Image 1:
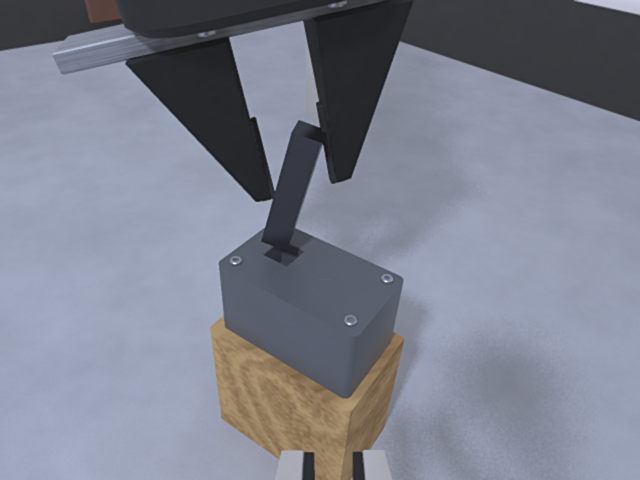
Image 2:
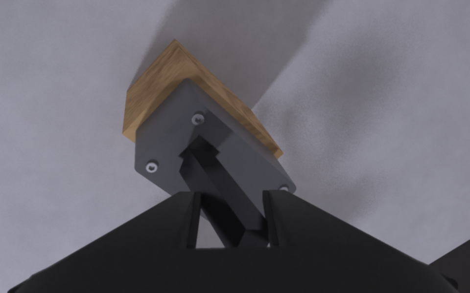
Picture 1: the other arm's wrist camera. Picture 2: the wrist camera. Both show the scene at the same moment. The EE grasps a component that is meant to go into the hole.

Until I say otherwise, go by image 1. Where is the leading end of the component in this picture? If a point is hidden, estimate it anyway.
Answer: [277, 238]
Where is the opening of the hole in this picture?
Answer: [284, 252]
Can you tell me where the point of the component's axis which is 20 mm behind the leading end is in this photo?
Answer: [289, 197]
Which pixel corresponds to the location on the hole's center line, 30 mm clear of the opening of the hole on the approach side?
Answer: [284, 188]
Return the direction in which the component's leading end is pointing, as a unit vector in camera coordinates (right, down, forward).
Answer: [-0.28, 0.74, 0.61]
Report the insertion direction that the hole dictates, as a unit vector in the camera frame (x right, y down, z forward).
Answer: [-0.05, 0.79, 0.61]
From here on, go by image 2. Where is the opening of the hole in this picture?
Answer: [199, 154]
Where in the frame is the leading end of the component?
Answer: [195, 161]
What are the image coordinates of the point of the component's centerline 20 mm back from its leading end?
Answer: [215, 190]
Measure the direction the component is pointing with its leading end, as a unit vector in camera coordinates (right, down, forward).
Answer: [-0.43, -0.46, 0.78]
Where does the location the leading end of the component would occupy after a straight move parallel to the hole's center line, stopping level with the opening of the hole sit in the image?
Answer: [193, 153]
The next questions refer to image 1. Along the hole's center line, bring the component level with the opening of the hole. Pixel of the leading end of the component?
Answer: [277, 252]
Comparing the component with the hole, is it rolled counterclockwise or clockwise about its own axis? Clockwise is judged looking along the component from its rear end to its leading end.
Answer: Counterclockwise
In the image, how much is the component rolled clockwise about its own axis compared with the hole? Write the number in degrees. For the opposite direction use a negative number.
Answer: -23
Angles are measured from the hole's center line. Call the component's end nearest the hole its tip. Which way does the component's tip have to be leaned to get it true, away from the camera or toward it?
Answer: Toward
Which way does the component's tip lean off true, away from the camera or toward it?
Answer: Away
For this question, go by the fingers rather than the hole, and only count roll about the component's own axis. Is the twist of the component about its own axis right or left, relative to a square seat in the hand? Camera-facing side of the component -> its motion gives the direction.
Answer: Left
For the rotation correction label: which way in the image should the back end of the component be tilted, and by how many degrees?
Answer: Left, 13°
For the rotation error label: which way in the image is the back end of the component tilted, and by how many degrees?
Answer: Right, 13°
